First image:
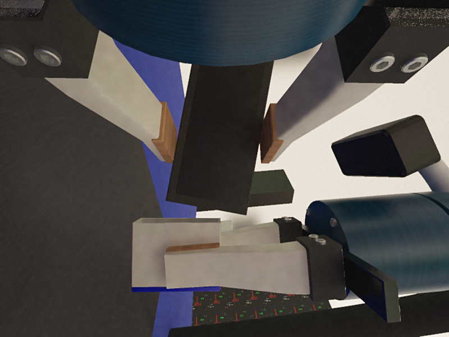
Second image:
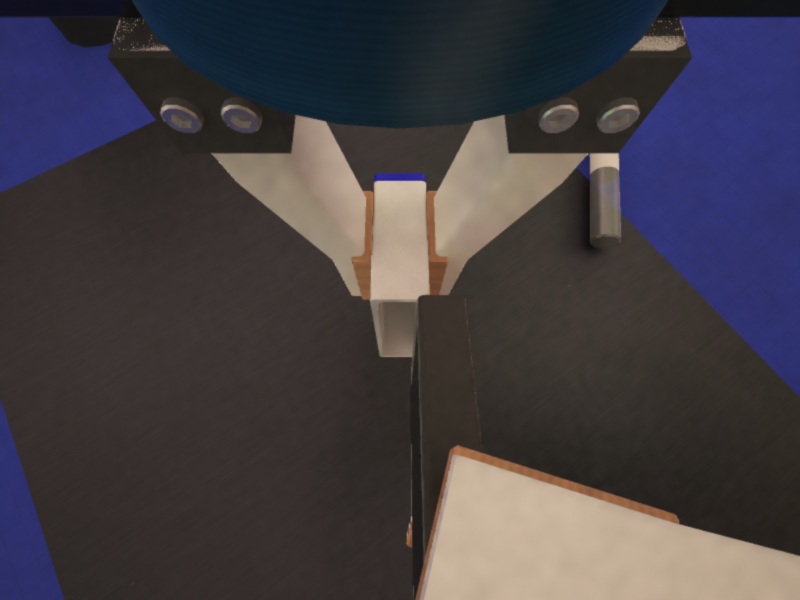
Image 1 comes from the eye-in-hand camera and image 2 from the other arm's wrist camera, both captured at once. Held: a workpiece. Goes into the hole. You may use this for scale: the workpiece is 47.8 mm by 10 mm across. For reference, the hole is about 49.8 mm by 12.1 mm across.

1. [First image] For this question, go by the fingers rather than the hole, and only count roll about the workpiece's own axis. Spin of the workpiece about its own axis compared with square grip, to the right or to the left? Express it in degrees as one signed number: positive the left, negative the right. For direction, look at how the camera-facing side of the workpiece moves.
1

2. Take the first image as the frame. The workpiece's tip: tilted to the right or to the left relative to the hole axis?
Left

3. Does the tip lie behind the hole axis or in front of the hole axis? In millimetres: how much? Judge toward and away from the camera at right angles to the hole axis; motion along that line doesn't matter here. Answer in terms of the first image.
10.4 mm in front

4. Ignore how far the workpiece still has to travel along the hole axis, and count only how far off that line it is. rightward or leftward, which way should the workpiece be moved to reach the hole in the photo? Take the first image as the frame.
leftward

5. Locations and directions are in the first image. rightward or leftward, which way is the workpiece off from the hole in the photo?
rightward
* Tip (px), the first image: (206, 206)
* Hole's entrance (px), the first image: (178, 220)
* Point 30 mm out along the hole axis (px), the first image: (179, 172)
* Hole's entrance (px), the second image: (399, 334)
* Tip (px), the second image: (432, 347)
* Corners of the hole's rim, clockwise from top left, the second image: (376, 302), (423, 302), (416, 355), (383, 355)
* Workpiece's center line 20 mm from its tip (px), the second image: (436, 425)
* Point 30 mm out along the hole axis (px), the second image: (399, 435)
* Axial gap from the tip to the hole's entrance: 9.7 mm
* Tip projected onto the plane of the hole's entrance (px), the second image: (431, 312)
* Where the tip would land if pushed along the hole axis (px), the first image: (206, 223)
